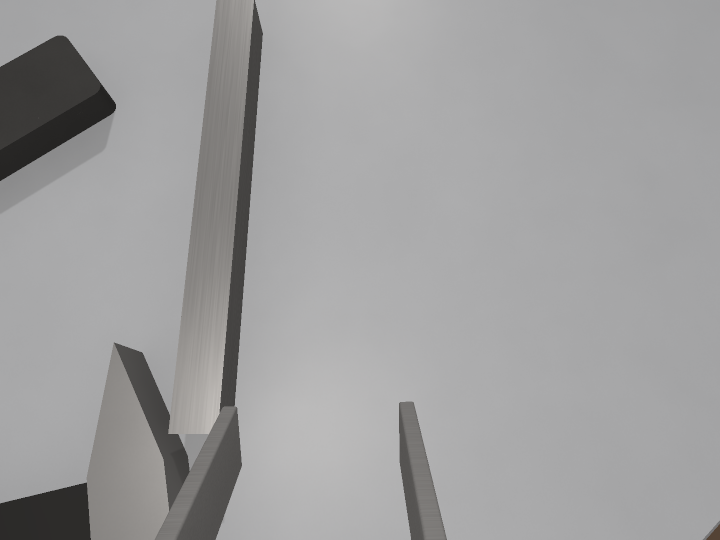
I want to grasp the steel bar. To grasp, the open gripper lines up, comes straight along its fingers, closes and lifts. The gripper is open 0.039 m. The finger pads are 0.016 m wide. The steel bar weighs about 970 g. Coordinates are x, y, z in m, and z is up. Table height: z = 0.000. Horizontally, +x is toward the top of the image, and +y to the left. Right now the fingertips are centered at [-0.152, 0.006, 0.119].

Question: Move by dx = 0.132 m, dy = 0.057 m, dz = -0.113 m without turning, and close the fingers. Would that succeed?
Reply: Yes

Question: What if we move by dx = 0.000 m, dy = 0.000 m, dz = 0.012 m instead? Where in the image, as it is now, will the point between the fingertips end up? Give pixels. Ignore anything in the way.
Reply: [315, 433]

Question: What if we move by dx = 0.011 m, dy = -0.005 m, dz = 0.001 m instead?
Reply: [341, 386]

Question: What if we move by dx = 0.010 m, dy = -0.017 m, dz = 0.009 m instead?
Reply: [390, 387]

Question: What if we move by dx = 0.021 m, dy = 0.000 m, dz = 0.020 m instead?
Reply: [315, 335]

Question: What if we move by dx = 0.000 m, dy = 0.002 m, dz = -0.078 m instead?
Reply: [329, 431]

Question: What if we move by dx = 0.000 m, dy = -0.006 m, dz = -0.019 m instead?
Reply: [347, 432]

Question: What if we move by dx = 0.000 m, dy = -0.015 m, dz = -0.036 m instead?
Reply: [377, 432]
